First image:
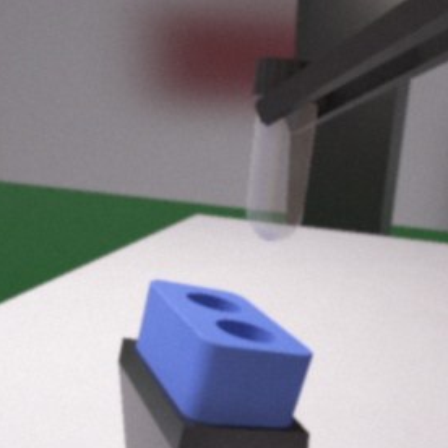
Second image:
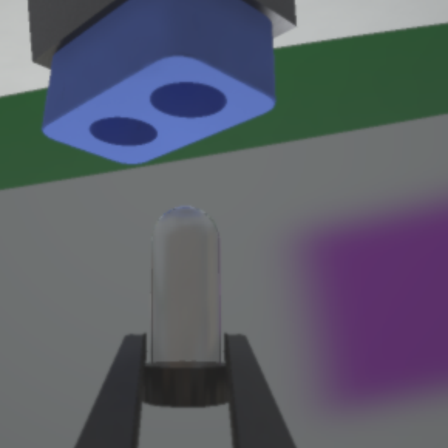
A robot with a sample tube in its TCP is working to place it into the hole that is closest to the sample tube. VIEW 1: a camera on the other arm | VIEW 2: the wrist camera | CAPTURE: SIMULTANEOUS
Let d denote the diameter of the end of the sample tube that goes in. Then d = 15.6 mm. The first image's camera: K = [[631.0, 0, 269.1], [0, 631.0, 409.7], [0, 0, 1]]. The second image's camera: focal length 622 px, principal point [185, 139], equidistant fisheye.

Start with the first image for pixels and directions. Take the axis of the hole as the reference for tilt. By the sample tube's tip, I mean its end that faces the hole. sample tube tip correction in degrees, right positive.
-8

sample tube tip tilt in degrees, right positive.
8

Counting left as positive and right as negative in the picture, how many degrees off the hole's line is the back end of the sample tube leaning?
8°
